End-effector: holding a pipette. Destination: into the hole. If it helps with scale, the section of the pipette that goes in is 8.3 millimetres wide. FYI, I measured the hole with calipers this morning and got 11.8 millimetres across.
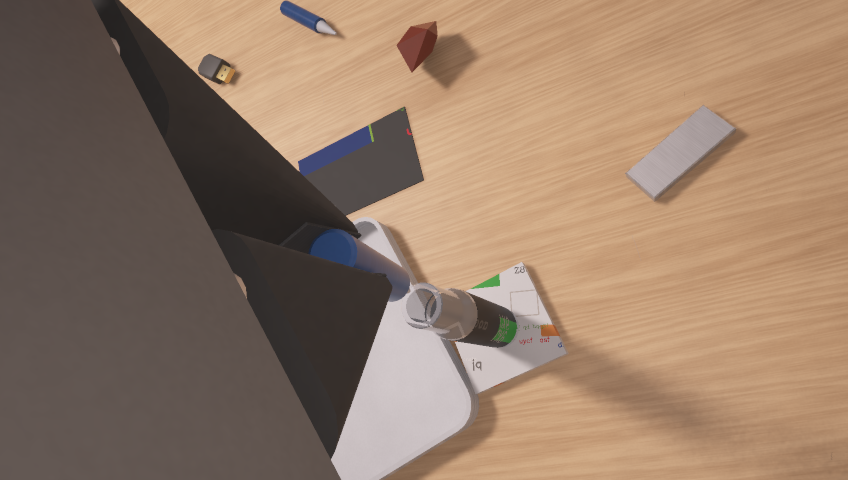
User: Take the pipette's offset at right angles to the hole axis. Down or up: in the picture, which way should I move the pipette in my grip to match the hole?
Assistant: down

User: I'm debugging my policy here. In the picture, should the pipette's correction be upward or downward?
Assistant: Downward

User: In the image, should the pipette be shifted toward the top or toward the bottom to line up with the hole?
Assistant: Toward the bottom

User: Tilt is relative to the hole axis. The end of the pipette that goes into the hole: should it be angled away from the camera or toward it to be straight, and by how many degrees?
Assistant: Toward the camera, 13°

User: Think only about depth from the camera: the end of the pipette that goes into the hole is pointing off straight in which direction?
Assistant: Away from the camera

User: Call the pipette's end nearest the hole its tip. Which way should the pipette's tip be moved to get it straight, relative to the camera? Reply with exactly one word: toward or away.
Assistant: toward
